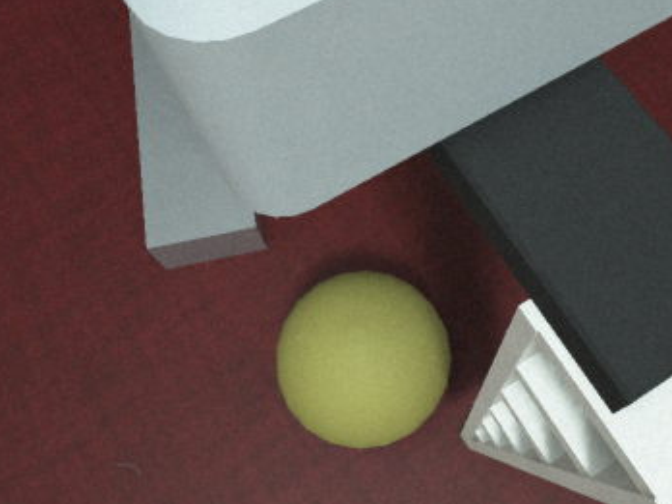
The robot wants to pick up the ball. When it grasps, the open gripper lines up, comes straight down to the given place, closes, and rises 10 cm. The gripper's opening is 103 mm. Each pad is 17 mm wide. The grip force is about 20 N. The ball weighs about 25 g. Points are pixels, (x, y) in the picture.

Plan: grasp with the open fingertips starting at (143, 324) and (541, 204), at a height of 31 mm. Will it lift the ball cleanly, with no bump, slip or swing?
No
